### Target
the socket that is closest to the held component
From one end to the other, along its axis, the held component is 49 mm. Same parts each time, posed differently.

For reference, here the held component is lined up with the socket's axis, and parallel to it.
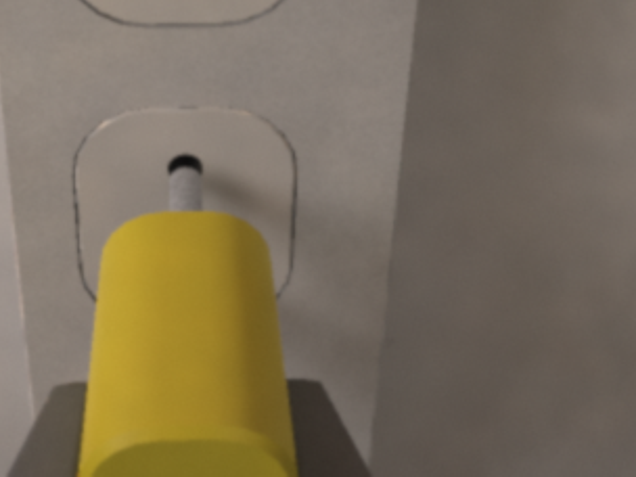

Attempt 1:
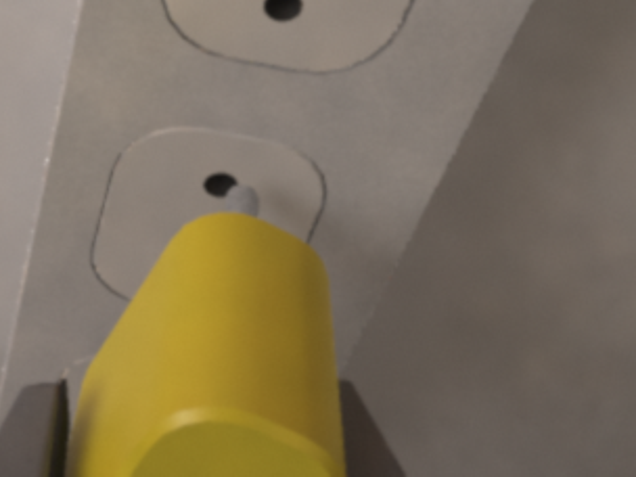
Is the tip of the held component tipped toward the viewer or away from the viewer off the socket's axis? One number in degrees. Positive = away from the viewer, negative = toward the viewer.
12
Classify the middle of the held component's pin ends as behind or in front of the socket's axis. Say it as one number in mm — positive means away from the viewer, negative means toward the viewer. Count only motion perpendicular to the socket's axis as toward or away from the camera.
-3.1
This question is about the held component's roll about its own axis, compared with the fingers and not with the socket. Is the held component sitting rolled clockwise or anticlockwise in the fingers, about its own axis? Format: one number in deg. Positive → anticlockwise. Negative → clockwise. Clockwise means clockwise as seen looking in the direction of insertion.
-28
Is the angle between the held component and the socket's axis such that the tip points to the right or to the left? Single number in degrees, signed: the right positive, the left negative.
3
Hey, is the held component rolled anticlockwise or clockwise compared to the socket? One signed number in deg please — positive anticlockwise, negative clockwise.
-14
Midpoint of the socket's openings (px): x=205, y=229

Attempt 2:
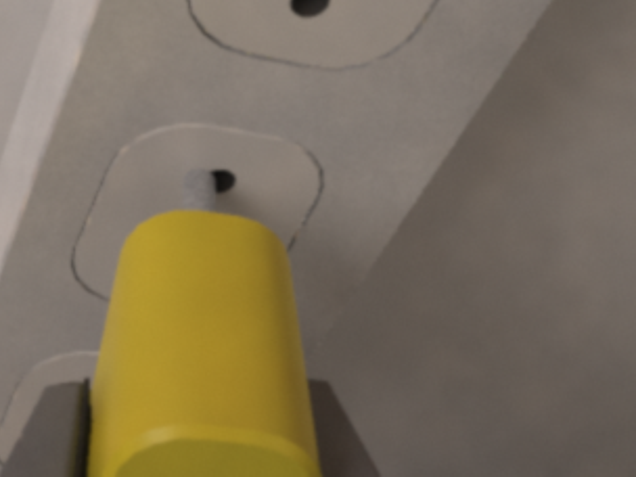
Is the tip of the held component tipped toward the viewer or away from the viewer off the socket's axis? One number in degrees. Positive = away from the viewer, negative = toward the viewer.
11
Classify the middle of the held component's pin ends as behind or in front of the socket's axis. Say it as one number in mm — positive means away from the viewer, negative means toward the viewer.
-1.2
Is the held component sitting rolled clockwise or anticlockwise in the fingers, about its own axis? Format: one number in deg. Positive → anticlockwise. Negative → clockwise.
-11
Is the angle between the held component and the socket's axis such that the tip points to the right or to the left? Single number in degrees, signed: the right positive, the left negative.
4
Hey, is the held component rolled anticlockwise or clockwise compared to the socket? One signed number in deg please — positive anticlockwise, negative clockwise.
8
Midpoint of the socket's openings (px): x=195, y=225

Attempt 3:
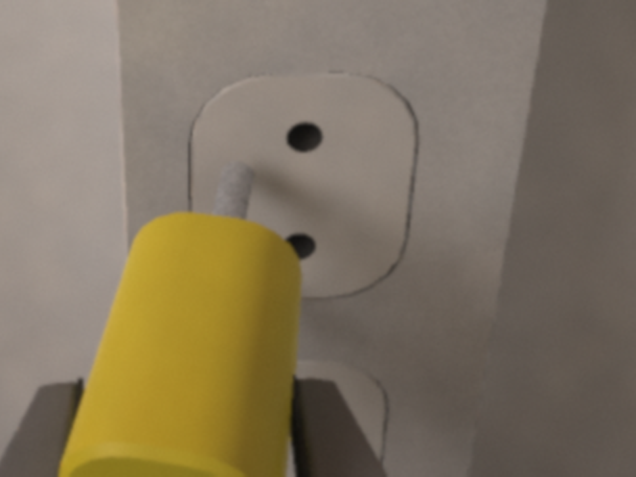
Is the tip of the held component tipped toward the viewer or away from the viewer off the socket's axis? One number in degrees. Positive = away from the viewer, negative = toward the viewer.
-3
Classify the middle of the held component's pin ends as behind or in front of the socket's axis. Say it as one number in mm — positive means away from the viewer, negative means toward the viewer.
2.7
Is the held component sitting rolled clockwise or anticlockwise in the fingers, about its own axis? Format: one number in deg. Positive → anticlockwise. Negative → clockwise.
0
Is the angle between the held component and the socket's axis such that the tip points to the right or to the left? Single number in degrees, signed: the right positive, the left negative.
12
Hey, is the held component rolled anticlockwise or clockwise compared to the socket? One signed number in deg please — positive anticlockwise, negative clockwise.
0
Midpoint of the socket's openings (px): x=301, y=193
